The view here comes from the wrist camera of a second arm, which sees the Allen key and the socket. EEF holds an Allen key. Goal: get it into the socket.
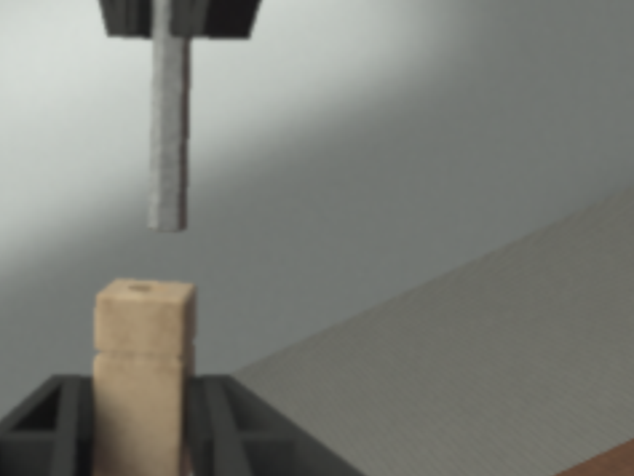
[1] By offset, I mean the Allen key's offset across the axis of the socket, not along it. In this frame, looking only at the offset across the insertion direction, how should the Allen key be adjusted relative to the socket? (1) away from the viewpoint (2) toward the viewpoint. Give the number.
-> 1

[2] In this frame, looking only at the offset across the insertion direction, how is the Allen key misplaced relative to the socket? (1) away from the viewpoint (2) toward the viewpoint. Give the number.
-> 2

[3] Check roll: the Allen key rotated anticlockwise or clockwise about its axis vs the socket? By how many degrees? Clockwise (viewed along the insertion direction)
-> Unclear from this view: probably between 32.0 deg clockwise and 1.0 deg anticlockwise. I'd look again from closer, or from another side.

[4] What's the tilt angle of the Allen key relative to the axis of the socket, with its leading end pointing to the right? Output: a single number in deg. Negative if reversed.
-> 0.0

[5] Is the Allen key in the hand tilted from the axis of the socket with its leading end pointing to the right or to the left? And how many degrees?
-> 0.0 deg

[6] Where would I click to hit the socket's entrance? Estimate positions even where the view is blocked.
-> (148, 288)

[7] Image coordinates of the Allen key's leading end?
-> (167, 229)

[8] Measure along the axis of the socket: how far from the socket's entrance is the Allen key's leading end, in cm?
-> 0.7 cm

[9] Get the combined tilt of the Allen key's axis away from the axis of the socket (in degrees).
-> 0.0 deg
